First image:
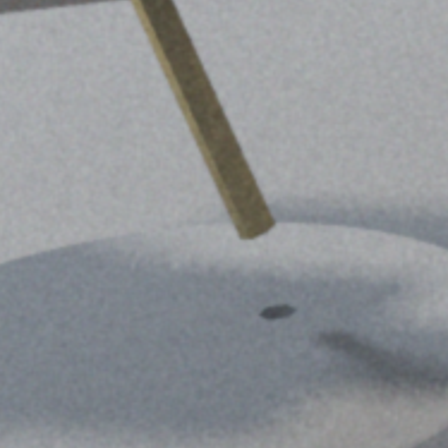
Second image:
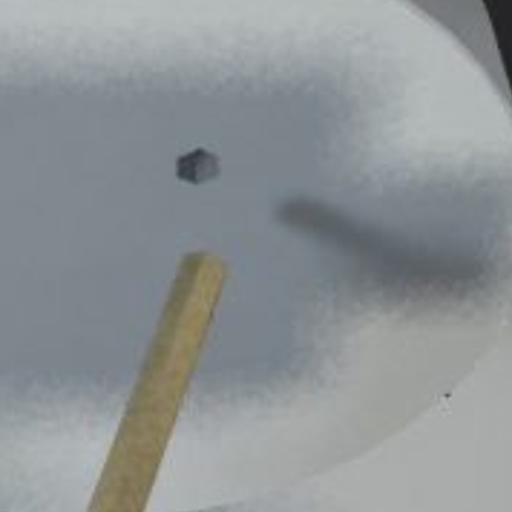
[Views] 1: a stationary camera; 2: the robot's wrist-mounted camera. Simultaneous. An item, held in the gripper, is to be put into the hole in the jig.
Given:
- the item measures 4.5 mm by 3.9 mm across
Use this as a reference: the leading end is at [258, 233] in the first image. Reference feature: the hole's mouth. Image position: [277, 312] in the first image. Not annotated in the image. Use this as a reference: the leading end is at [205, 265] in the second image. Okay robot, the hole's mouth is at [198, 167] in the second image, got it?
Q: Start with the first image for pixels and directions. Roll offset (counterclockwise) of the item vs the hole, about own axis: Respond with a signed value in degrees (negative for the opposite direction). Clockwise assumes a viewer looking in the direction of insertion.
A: -1
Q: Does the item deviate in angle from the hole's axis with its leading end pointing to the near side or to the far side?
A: Near side
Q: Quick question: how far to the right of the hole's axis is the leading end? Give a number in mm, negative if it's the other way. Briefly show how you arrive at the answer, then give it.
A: Leading end at [258, 233], hole at [277, 312]
Gap along the axis ≈ 10.6 mm
Pushed straight in, it lands at [270, 318]
Its miss has a component of 7.8 px left
Scale that way ≈ 8.6 px/mm
Offset = 7.8 / 8.6 = 0.9 mm
Final answer: -0.9
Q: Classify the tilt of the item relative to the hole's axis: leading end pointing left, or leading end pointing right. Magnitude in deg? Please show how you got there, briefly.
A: Leading end at [258, 233]
20 mm back along its center line: [186, 76]
If it were straight, that would be at [236, 69]
The difference has a component of 50.0 px left
At about 8.83 px/mm, that's 50.0 / 8.83 = 5.7 mm
Its tail end leans asin(5.7 / 20) = 17° that way, so its leading end points right
Final answer: Right, 17°
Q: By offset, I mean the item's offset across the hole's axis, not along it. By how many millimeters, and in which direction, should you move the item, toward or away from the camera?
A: 1.6 mm away from the camera
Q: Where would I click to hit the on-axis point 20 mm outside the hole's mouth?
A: [255, 151]
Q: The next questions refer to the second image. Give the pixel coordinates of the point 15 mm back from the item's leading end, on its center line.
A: [158, 393]
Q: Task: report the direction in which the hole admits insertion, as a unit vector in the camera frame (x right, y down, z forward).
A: [0.00, -0.72, 0.70]
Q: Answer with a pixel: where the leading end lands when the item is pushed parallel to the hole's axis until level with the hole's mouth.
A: [197, 181]
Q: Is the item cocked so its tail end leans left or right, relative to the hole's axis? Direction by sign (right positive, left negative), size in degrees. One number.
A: -19
